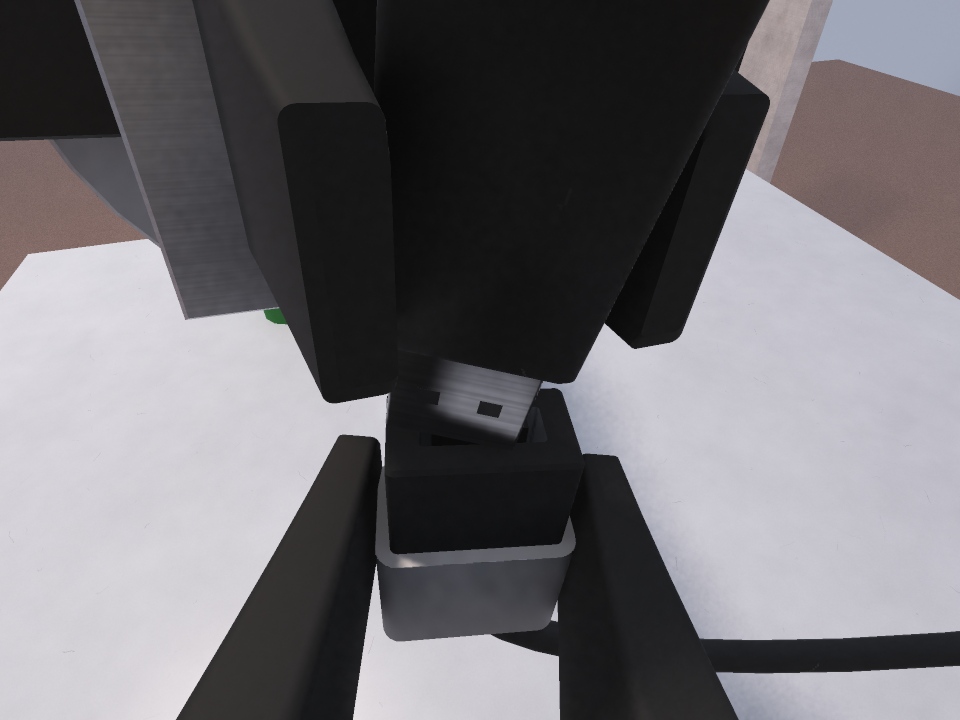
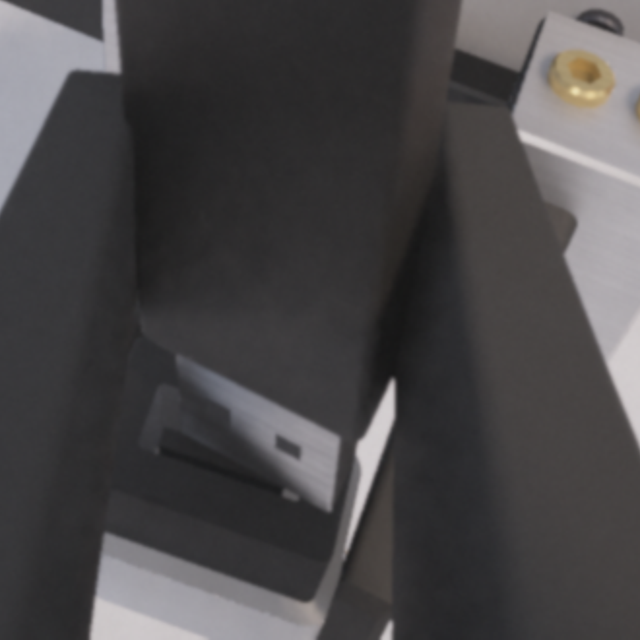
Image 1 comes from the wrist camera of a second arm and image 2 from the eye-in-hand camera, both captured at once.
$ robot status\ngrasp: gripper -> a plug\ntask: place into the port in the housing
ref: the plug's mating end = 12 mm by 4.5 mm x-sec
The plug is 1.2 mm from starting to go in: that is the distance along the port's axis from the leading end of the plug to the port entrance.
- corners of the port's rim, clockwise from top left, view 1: (417, 410), (538, 406), (548, 441), (418, 446)
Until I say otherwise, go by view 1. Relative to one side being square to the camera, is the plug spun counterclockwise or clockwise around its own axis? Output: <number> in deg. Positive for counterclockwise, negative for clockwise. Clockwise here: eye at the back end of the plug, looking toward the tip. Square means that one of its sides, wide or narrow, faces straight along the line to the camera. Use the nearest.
+3
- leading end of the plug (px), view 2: (267, 444)
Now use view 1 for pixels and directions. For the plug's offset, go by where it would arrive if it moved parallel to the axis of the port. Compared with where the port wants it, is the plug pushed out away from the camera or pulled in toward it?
Pulled in
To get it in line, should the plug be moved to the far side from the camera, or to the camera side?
To the far side from the camera, 1 mm.
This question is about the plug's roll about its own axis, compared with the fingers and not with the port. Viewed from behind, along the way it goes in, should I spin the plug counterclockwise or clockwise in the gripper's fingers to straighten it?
counterclockwise
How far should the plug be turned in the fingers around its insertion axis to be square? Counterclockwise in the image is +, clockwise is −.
25°
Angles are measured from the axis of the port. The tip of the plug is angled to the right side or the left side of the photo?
It is angled to the left side.
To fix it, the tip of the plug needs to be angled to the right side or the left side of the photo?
It needs to be angled to the right side.
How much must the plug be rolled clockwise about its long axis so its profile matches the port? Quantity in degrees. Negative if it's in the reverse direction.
-12
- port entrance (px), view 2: (227, 440)
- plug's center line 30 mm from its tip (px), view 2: (278, 153)
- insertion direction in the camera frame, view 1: [-0.07, 0.77, 0.64]
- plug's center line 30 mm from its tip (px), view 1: (535, 100)
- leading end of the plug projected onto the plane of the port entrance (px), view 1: (452, 428)
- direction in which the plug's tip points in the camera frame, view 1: [-0.18, 0.64, 0.74]
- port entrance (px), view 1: (481, 425)
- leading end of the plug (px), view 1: (452, 419)
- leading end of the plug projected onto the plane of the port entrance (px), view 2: (265, 450)
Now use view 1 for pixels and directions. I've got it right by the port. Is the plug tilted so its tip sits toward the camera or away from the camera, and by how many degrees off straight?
Tip away from the camera, 9°
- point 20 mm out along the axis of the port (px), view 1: (501, 236)
